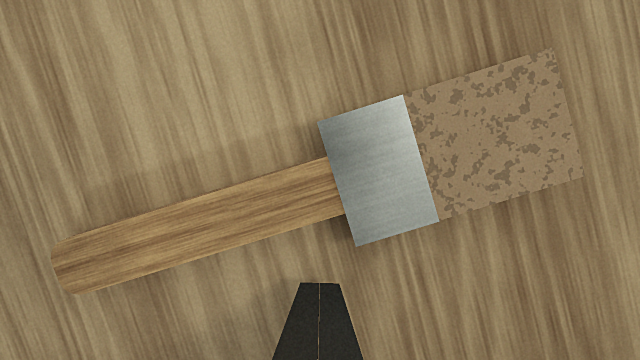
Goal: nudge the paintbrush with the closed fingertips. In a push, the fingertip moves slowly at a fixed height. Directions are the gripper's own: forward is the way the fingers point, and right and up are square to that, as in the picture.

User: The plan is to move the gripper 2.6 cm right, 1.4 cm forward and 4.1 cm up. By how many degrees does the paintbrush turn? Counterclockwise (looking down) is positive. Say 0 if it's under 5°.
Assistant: 15
